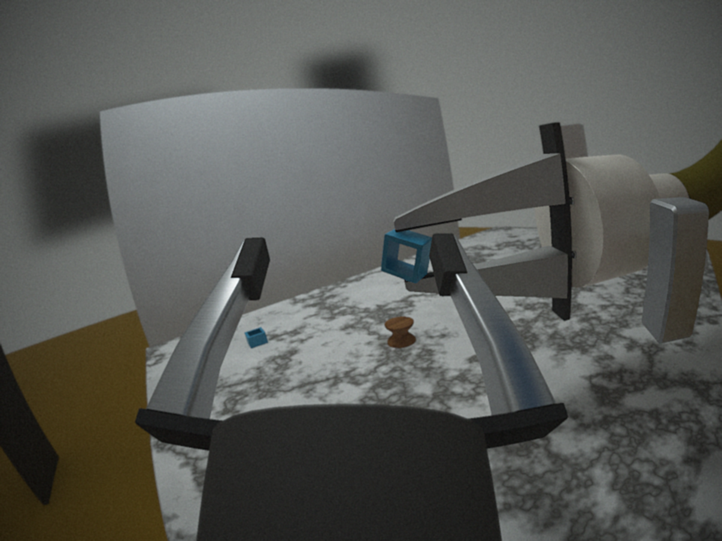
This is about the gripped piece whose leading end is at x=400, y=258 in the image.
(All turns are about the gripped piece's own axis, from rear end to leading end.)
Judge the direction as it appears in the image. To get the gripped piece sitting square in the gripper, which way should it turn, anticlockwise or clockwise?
anticlockwise
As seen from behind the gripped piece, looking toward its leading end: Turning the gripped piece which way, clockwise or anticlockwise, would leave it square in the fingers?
clockwise
